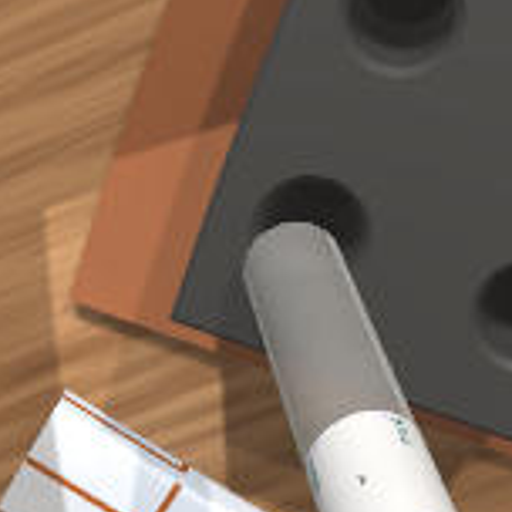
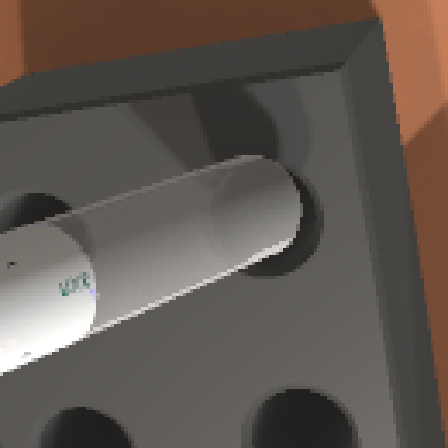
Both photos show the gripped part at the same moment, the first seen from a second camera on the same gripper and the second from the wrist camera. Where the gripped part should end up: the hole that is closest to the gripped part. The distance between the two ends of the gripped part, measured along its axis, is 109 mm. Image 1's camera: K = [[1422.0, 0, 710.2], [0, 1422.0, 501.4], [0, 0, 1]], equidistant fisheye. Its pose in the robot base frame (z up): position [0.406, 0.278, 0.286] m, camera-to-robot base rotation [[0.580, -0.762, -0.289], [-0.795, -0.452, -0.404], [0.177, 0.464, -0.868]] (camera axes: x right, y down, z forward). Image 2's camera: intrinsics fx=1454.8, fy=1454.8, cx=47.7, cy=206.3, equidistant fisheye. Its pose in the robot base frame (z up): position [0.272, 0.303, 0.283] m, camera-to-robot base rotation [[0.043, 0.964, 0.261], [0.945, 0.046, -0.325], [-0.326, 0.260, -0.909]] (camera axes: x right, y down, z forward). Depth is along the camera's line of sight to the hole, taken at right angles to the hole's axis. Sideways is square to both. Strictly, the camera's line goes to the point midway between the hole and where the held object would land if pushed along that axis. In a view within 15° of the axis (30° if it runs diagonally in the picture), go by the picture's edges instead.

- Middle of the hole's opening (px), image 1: (310, 235)
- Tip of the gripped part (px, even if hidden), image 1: (291, 263)
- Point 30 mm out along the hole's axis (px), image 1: (293, 295)
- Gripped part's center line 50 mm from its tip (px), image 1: (359, 443)
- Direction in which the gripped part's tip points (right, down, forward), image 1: [-0.41, -0.61, 0.67]
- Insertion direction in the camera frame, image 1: [-0.18, -0.46, 0.87]
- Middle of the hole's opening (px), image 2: (261, 217)
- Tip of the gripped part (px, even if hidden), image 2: (259, 204)
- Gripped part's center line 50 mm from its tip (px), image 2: (65, 278)
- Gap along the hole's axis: 5.9 mm
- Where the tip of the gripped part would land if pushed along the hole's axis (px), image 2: (266, 194)
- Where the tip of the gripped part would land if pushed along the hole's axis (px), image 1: (294, 252)
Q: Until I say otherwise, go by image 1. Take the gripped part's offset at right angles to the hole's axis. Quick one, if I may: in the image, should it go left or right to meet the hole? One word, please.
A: right
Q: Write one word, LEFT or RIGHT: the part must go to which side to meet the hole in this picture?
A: RIGHT
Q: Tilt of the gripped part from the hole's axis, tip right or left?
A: Left
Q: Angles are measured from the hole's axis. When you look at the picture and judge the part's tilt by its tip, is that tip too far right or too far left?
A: The tip is too far left.
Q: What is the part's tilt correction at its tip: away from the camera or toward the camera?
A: The tip needs 7° away from the camera.
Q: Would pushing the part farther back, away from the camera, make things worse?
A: Yes
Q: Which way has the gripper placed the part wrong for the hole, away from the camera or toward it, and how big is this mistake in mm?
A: Away from the camera, 3.6 mm.
